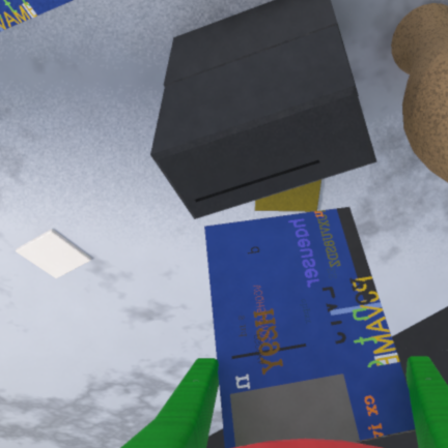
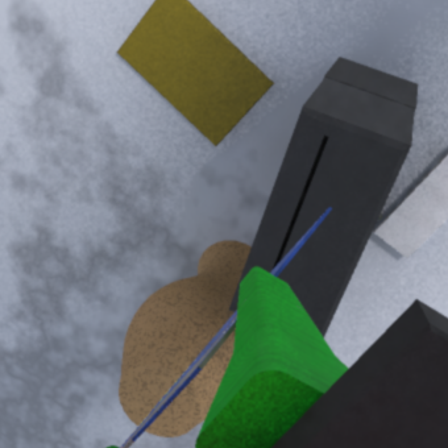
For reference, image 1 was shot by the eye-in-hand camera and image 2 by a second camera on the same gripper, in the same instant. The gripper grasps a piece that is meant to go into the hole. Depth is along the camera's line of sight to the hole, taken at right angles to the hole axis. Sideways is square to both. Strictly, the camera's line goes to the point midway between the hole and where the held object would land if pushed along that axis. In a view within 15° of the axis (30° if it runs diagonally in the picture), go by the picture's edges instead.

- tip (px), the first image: (278, 216)
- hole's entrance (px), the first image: (256, 181)
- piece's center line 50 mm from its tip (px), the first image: (302, 333)
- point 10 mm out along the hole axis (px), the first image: (256, 197)
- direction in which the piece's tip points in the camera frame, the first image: [-0.20, -0.78, 0.59]
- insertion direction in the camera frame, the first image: [-0.10, -0.72, 0.69]
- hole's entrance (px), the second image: (298, 209)
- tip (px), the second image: (277, 266)
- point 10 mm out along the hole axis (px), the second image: (292, 220)
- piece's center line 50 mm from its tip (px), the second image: (209, 349)
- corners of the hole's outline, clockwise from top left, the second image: (323, 137), (328, 138), (275, 274), (270, 272)
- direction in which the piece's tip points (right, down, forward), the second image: [0.44, -0.37, 0.81]
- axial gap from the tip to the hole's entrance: 27.1 mm
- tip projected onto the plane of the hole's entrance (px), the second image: (293, 233)
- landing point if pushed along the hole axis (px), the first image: (275, 172)
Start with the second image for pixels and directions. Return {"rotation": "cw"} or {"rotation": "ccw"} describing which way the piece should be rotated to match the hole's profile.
{"rotation": "ccw"}
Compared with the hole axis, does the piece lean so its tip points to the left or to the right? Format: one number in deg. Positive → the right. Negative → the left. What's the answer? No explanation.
+8
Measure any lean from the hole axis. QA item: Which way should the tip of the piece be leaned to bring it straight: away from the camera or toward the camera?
The tip should be leaned 4° away from the camera.
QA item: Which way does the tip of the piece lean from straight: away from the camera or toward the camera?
The tip leans 4° toward the camera.
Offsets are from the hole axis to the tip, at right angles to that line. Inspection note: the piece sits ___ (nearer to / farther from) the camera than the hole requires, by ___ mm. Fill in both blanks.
Farther from, 8.9 mm
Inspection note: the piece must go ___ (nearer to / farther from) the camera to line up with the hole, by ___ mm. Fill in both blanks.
Nearer to, 8.9 mm
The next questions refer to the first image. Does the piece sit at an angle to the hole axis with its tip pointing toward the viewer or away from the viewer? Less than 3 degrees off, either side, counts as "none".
toward
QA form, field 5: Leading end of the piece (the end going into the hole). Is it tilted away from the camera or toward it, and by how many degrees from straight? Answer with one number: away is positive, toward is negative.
-6°
